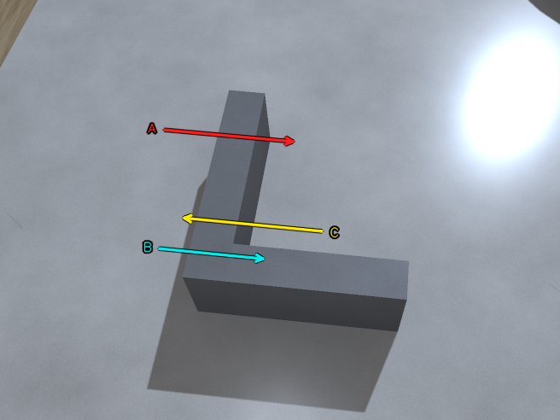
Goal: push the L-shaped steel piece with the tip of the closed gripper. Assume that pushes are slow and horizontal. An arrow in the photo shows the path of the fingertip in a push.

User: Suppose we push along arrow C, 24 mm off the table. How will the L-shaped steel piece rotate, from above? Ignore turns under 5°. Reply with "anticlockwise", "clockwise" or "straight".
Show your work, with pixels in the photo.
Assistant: The push goes from [321, 231] to [184, 218].
In the photo, it goes mostly left.
The center of mass is at [266, 235]. Projected to the push's height, it's at [265, 226].
The push's line passes through the center of mass.
Pushing left, through the center of mass, slides it with almost no turn.
Answer: straight
